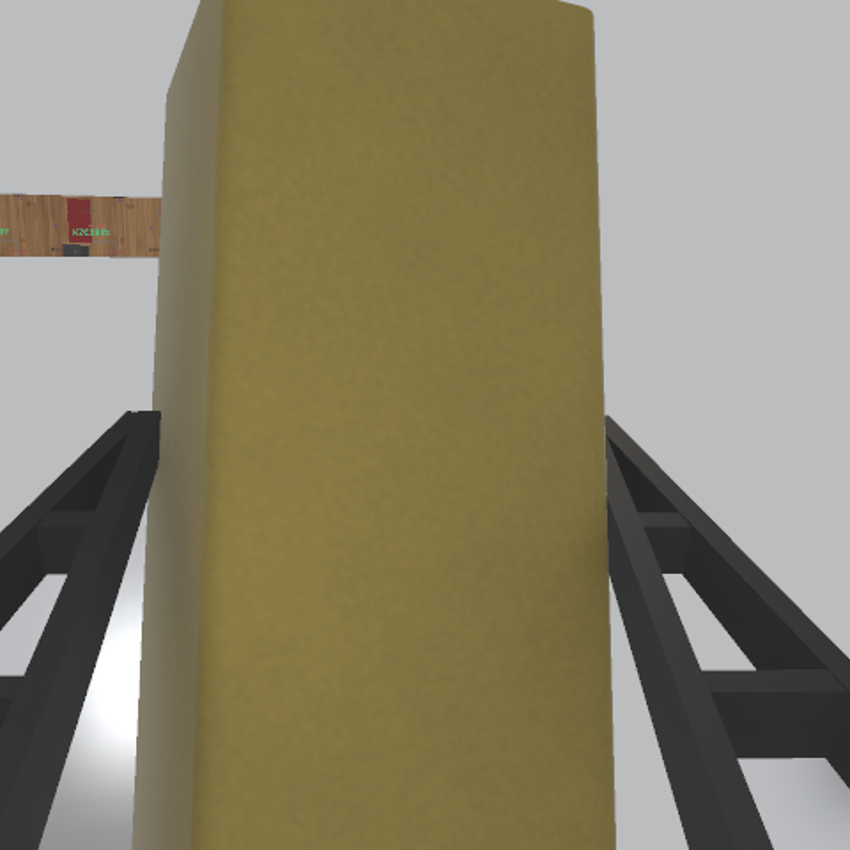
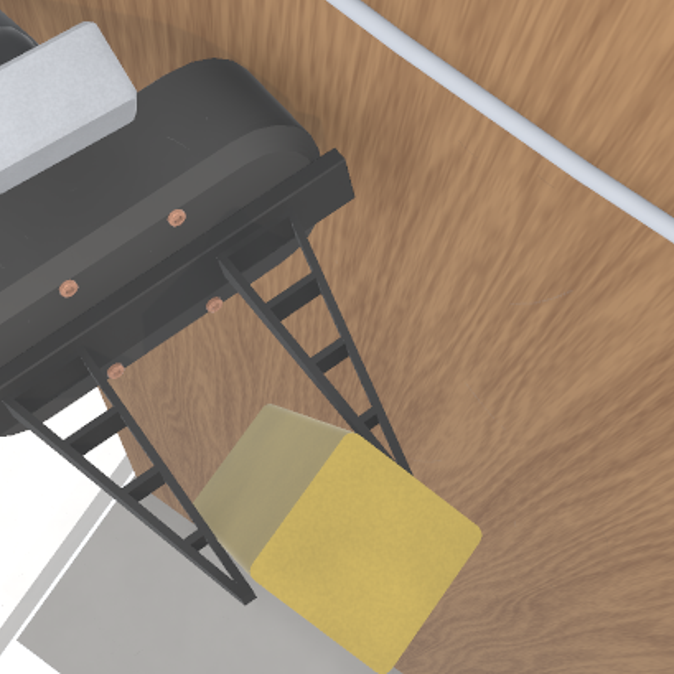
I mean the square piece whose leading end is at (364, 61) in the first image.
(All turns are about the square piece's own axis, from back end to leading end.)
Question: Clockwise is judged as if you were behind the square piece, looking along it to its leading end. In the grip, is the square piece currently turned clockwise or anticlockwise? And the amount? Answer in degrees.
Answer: Clockwise, 19°
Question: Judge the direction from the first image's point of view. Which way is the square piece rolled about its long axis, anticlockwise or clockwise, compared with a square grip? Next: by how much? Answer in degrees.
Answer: Clockwise, 19°
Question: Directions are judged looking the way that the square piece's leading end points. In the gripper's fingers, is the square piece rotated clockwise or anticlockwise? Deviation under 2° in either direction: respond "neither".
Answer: Clockwise
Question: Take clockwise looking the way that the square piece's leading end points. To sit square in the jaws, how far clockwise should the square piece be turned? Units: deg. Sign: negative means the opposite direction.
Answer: -19
